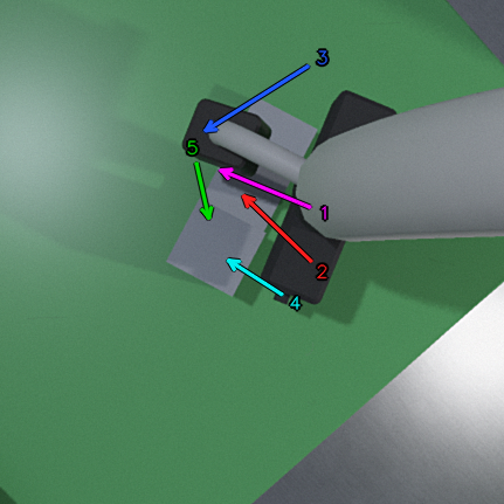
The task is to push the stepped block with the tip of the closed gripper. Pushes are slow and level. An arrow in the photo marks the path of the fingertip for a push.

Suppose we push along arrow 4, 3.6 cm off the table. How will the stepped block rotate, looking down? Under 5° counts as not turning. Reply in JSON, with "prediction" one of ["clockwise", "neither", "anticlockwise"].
{"prediction": "clockwise"}

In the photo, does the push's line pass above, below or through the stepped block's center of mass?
Below it

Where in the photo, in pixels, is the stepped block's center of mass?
(229, 220)
